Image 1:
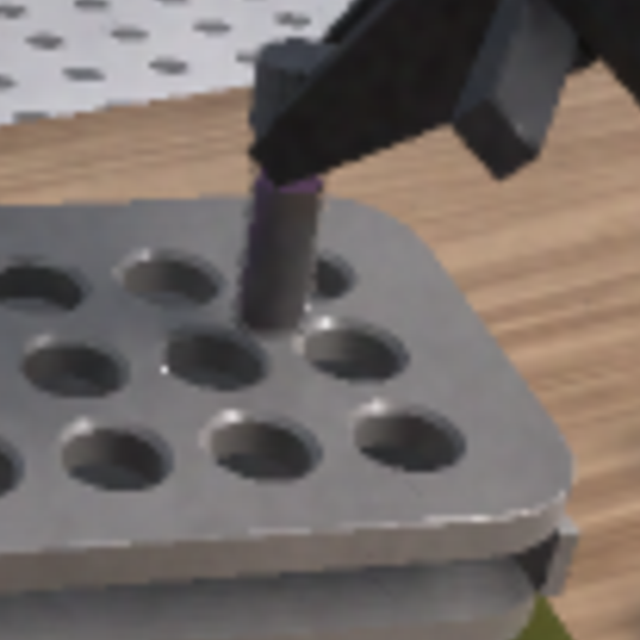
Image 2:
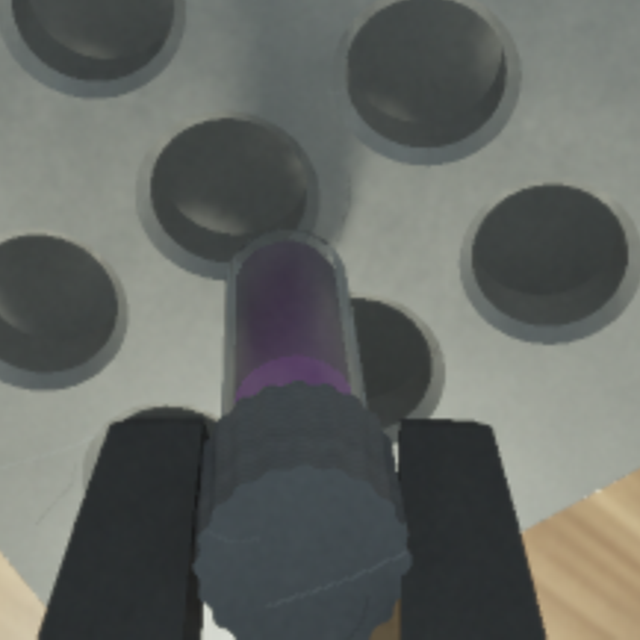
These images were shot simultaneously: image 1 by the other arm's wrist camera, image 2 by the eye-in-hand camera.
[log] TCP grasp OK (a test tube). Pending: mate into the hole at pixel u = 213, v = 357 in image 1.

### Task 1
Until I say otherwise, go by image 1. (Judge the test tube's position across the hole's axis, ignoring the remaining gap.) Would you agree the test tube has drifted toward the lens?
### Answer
No
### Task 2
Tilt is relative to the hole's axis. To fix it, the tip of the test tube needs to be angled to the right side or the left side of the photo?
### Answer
It needs to be angled to the left side.
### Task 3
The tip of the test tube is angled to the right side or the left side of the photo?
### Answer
It is angled to the right side.
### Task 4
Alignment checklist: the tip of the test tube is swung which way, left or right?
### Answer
right
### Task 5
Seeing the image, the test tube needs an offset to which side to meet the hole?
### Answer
The left
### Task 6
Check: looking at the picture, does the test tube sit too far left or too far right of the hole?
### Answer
Too far right
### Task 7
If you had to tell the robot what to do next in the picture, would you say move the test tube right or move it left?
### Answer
I'd say move it left.
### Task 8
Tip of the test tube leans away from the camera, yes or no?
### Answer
No
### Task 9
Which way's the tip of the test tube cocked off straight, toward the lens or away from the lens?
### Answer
Toward
